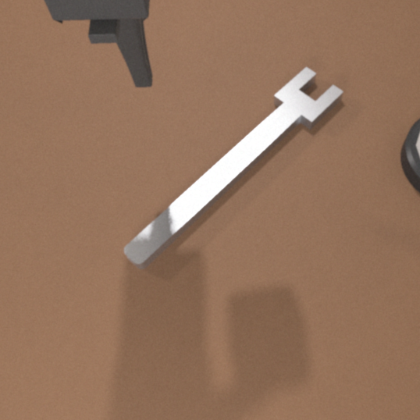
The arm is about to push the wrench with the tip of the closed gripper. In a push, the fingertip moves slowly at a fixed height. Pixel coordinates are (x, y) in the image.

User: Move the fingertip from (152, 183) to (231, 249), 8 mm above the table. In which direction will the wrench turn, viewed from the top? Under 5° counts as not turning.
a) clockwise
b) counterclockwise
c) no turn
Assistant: b
